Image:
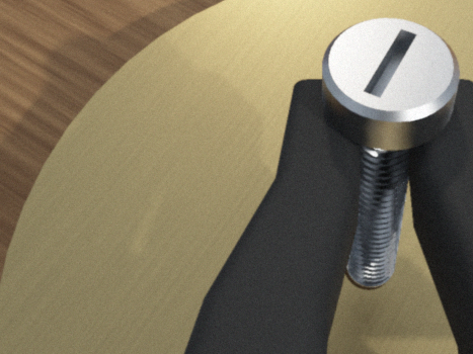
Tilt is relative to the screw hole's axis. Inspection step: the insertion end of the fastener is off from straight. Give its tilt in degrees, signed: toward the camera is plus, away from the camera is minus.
9°
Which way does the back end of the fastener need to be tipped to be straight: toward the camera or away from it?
The back end needs to be tipped toward the camera.
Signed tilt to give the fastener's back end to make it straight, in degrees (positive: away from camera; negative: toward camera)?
-9°
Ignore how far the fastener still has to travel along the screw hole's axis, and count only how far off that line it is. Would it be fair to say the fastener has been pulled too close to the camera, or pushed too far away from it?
pulled
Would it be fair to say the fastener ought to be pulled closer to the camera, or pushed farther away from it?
pushed
